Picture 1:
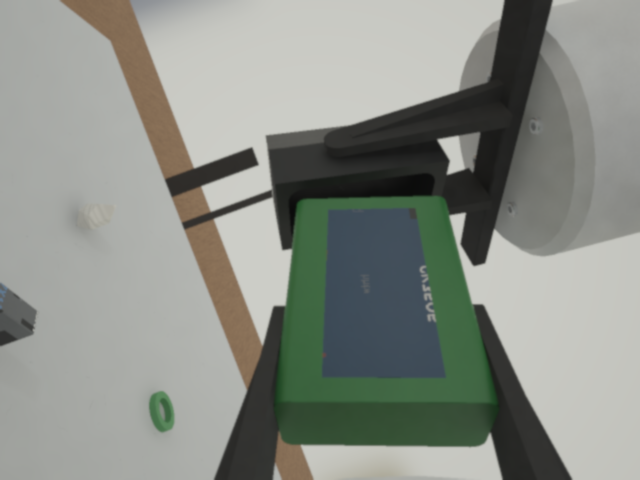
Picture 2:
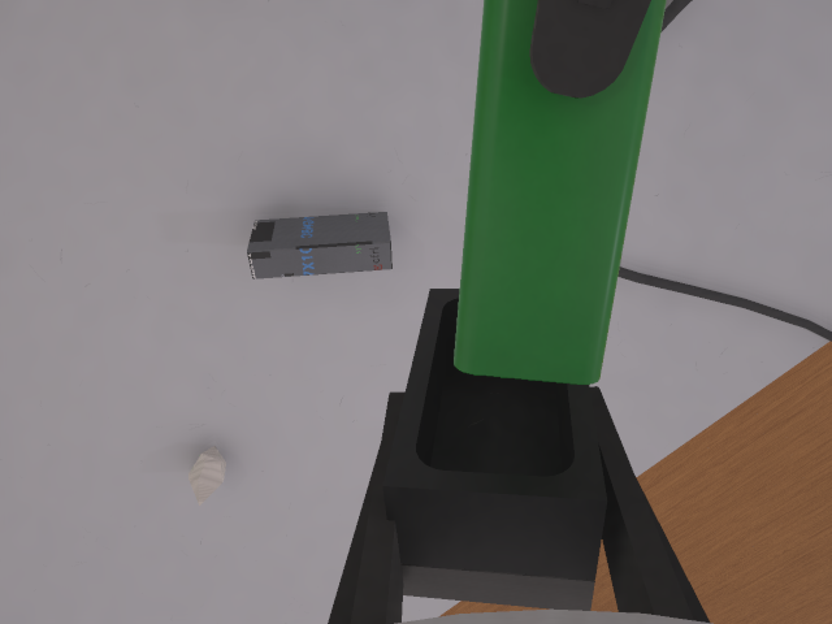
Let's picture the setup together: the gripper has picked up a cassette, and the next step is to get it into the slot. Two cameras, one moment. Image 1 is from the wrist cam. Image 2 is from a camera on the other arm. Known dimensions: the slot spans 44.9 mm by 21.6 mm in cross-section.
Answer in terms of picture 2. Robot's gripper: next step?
Tilt the cassette's rear end 5 degrees left and 13 degrees towards the camera, pivoting on its leading end. Turn it 2 degrees clockwise, as seen from its rear end. Move the cassette 3.0 mm left. Then push it straight in.
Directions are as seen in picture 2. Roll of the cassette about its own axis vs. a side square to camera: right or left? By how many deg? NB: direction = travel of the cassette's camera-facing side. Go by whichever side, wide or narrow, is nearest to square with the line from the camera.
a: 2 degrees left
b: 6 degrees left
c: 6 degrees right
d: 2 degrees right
c
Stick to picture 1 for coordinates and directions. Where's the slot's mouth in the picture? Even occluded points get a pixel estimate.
(361, 208)
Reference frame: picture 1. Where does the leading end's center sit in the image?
(370, 222)
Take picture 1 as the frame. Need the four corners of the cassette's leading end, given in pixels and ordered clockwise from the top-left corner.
(296, 199), (447, 195), (439, 244), (301, 246)
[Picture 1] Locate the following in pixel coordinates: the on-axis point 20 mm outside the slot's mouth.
(379, 256)
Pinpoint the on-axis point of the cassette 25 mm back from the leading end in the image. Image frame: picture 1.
(374, 287)
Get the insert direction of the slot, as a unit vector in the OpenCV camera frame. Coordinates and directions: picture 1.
[-0.19, -0.72, 0.66]
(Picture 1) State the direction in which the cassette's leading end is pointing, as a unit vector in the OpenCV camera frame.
[0.04, -0.68, 0.73]
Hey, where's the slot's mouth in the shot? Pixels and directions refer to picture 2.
(497, 368)
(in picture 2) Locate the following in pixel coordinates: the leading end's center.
(517, 320)
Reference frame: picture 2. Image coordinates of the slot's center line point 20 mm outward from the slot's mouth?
(498, 258)
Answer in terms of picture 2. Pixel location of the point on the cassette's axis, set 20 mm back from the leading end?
(533, 189)
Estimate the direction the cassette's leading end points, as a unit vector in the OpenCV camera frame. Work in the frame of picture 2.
[-0.06, 0.94, 0.34]
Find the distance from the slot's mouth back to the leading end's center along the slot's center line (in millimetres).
9.3
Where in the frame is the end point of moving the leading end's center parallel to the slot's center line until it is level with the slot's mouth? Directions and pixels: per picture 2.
(516, 369)
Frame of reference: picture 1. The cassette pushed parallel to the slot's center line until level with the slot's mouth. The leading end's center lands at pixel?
(362, 200)
